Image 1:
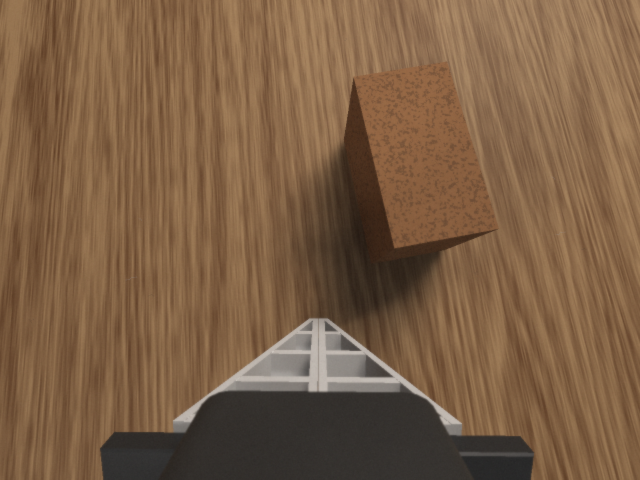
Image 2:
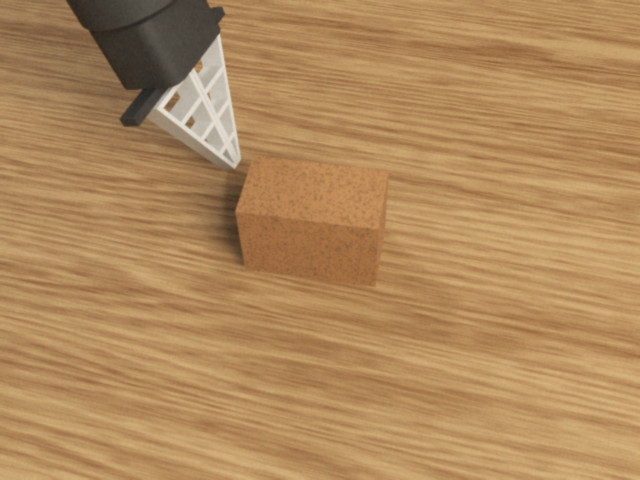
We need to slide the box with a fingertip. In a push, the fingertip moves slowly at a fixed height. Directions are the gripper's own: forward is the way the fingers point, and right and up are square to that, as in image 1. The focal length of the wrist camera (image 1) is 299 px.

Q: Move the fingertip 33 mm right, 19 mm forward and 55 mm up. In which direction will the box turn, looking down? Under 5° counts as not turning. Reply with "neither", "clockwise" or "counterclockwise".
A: counterclockwise
